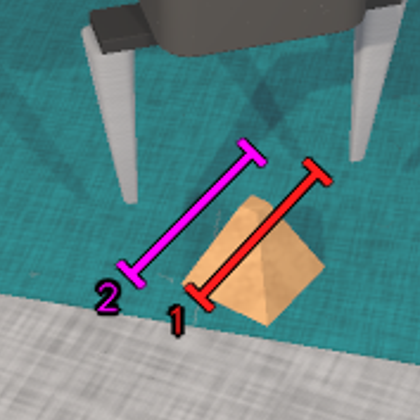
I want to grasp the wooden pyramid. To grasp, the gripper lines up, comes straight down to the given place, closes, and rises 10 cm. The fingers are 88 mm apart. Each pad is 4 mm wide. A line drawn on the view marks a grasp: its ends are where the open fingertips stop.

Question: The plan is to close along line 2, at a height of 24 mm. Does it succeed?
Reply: No
